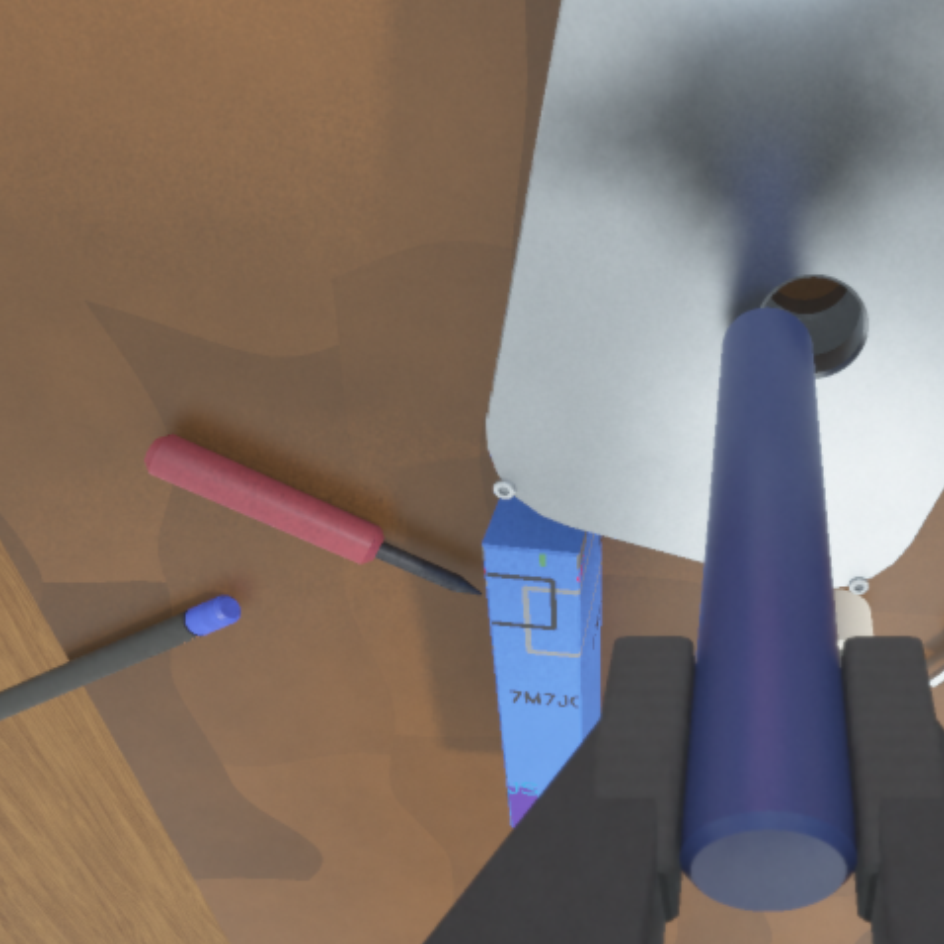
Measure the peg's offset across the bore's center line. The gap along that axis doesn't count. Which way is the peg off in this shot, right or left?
It's off to the left.

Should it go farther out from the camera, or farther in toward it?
Farther in toward the camera, 1.3 mm.

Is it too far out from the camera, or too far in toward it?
Too far out from the camera, 1.3 mm.
